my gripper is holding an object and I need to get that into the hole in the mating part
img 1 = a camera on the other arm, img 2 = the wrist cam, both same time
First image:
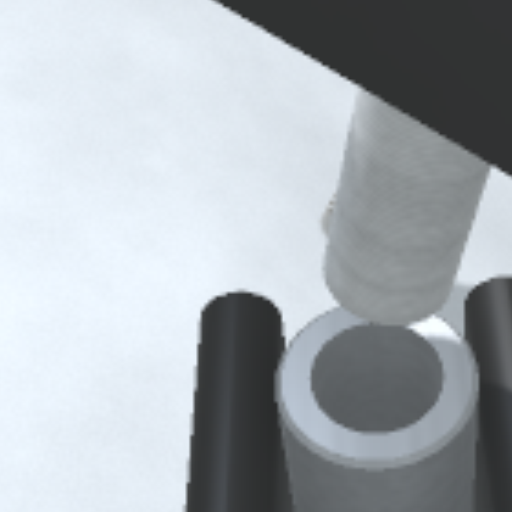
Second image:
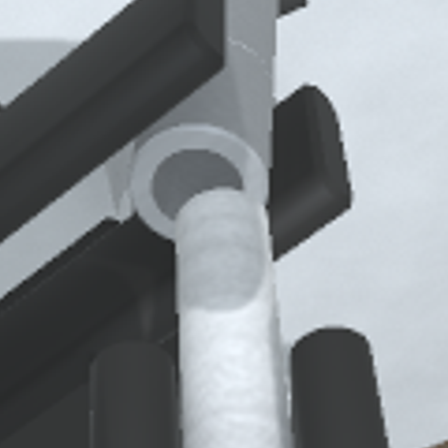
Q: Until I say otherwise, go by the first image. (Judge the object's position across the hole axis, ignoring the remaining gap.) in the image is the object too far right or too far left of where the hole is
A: too far right

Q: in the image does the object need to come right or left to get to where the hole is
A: left

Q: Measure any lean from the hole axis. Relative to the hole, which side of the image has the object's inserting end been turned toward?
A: Left

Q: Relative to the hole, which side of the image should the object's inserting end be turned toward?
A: Right

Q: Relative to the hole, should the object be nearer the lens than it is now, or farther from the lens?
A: Nearer
